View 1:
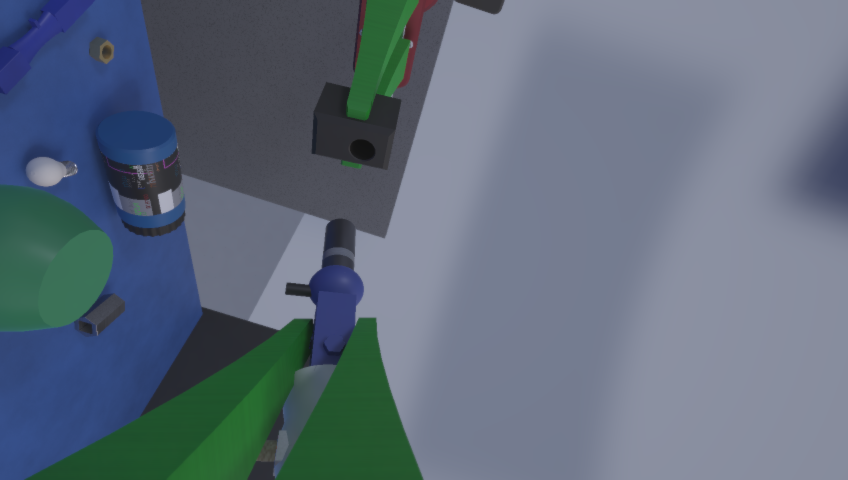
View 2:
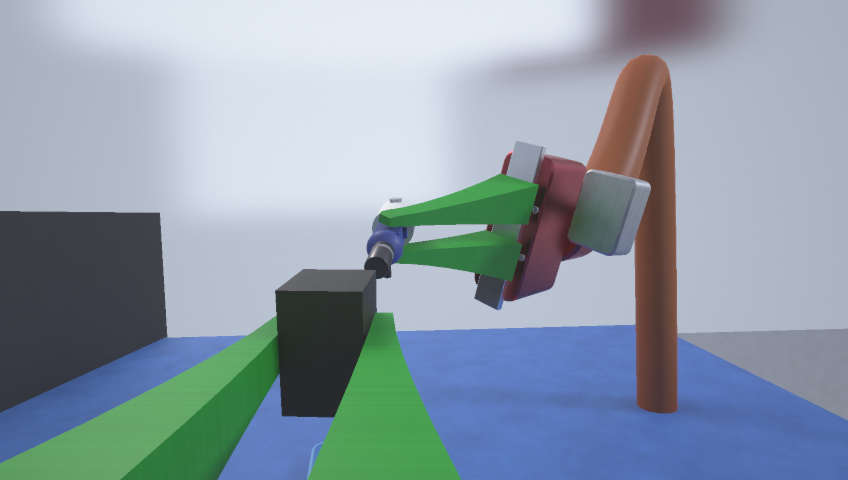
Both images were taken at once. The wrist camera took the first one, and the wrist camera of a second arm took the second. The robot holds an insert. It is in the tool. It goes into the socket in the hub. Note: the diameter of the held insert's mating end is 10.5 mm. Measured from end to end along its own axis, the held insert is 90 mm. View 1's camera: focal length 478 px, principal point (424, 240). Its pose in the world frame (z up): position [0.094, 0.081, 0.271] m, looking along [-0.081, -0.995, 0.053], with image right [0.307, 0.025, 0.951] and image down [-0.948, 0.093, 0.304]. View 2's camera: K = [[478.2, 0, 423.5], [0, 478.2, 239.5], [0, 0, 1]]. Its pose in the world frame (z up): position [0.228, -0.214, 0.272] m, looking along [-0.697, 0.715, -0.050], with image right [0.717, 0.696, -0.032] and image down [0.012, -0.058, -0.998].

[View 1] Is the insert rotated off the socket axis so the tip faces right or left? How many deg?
Left, 8°
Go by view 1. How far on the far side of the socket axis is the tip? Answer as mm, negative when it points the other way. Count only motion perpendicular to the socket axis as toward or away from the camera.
-4.7
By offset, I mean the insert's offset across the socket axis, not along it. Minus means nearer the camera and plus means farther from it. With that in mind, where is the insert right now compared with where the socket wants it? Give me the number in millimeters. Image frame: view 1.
-4.7 mm
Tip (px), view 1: (340, 228)
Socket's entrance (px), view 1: (362, 150)
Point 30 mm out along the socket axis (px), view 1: (349, 196)
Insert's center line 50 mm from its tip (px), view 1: (331, 357)
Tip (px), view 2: (376, 268)
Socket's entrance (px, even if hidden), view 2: (337, 306)
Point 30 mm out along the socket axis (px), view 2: (355, 282)
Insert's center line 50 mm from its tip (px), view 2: (391, 233)
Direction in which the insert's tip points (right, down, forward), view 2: [-0.06, 0.30, -0.95]
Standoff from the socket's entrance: 51.7 mm
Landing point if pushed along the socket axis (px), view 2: (352, 305)
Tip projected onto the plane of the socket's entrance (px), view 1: (364, 142)
